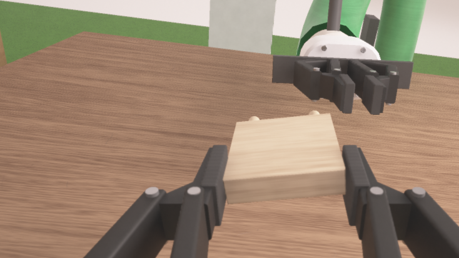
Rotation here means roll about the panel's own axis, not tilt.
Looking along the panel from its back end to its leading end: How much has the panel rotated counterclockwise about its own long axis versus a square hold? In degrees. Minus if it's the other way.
+5.9

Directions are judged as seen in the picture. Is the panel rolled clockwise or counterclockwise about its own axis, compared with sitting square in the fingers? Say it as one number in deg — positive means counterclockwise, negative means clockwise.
+5.9

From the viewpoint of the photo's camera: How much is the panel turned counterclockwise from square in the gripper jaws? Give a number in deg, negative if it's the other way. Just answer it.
+5.9

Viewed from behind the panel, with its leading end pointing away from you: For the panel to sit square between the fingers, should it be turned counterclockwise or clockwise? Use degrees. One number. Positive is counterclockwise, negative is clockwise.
-5.9
